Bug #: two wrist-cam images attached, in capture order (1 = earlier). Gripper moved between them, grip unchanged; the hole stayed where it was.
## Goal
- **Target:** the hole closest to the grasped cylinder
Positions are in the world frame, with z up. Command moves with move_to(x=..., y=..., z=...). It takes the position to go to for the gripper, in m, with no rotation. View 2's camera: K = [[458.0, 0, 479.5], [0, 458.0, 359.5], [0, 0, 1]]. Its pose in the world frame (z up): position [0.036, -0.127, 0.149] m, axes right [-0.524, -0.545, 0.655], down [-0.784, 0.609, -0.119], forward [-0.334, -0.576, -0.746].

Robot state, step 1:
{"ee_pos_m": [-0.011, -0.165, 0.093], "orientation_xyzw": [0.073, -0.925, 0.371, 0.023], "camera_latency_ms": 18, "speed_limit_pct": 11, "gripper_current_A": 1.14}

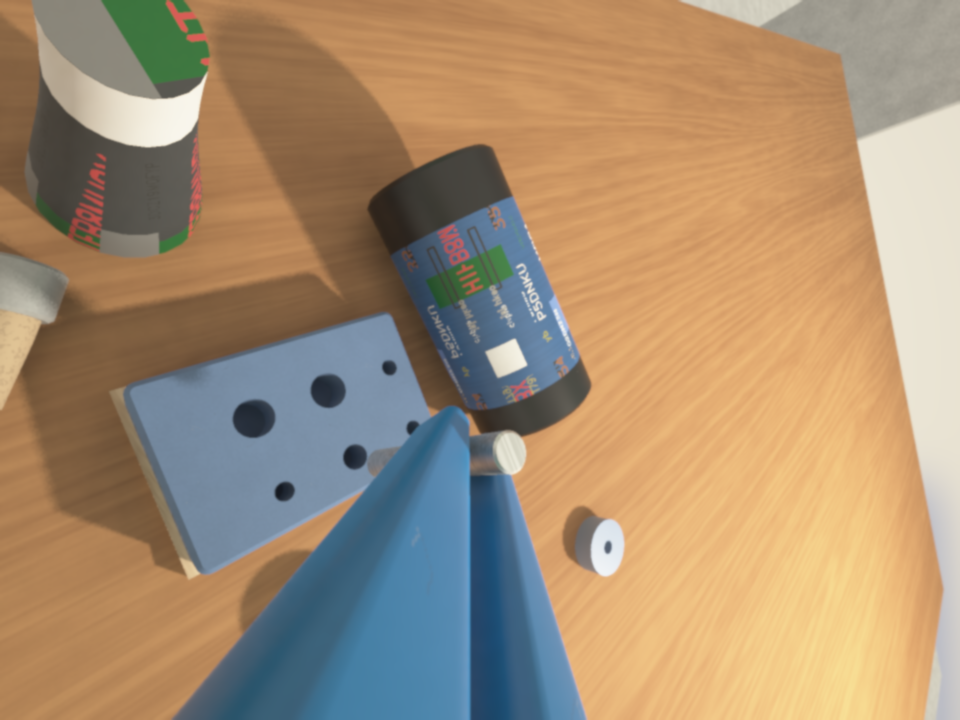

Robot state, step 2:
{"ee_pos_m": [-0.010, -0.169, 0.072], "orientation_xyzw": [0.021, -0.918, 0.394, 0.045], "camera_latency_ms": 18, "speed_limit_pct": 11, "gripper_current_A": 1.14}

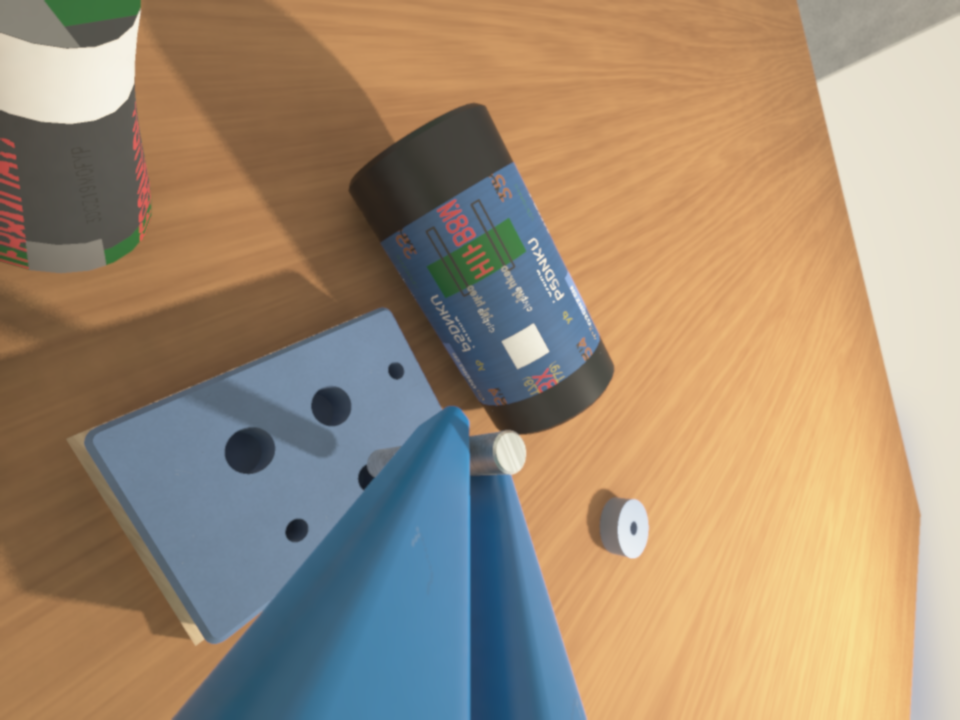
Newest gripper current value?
1.14 A
